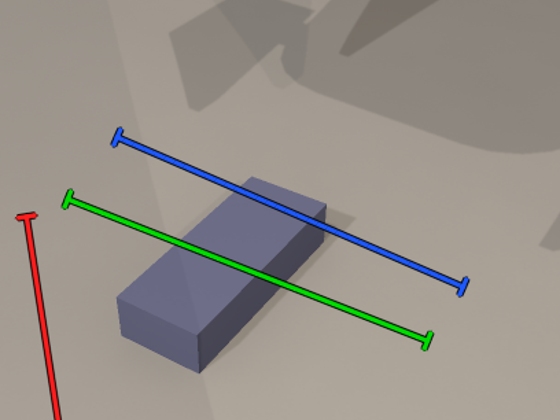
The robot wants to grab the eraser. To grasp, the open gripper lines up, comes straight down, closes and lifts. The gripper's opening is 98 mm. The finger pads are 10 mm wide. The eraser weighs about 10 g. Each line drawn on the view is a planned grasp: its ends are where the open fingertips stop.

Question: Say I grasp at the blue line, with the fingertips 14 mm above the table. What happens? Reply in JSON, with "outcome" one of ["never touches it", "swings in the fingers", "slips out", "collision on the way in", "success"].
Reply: {"outcome": "never touches it"}
